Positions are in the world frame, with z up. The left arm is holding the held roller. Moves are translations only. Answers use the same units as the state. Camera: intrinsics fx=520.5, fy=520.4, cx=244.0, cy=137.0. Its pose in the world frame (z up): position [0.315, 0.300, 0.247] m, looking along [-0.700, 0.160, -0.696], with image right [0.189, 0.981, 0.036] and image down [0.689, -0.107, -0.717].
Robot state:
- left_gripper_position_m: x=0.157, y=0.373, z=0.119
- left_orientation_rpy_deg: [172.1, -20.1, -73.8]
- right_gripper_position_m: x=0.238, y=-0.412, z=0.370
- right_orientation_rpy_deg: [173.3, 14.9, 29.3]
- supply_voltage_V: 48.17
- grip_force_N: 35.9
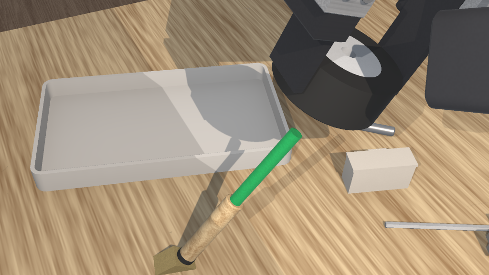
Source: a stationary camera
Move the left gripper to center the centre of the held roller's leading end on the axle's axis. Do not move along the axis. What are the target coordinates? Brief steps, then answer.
Now at x=0.157, y=0.373, z=0.119
Move by x=0.000, y=0.004, z=-0.002
x: 0.157 + 0.000 = 0.157
y: 0.373 + 0.004 = 0.377
z: 0.119 - 0.002 = 0.117
Answer: x=0.157, y=0.377, z=0.117
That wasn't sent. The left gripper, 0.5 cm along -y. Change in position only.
x=0.000, y=-0.005, z=0.000
